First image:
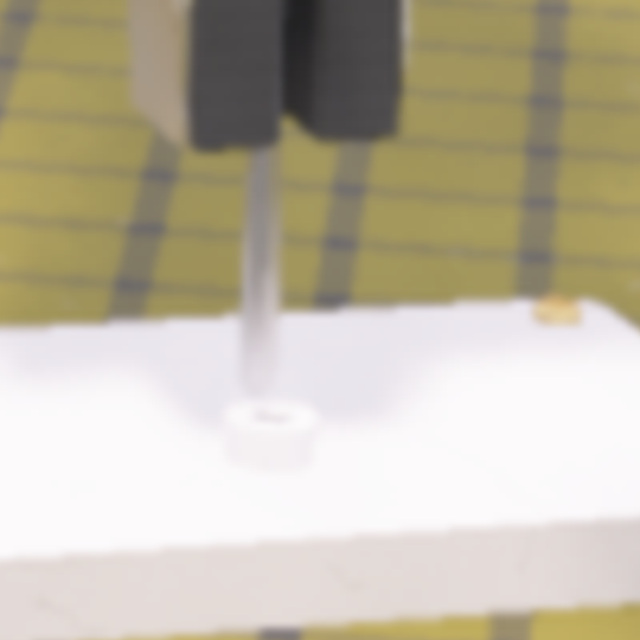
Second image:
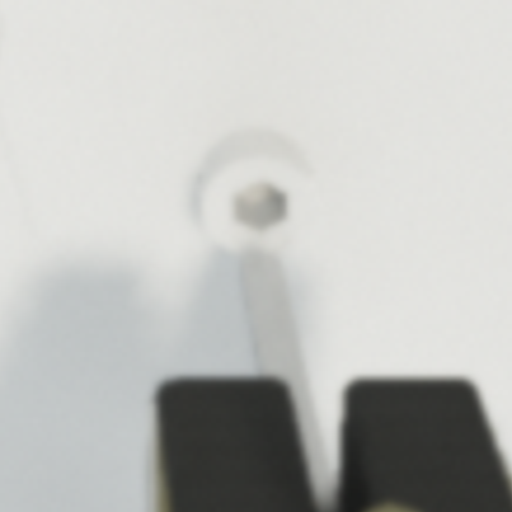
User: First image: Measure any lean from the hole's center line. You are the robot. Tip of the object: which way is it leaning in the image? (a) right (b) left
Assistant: a
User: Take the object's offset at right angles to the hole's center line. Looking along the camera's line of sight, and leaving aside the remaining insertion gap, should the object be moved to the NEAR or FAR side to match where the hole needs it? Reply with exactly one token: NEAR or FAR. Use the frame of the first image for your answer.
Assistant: NEAR
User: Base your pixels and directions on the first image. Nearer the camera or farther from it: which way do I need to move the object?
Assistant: Nearer the camera.
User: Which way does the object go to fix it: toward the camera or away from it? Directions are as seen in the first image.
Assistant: Toward the camera, 3.3 mm.
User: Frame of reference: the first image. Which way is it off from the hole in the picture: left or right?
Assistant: Left
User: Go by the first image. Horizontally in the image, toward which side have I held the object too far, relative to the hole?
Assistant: The left.
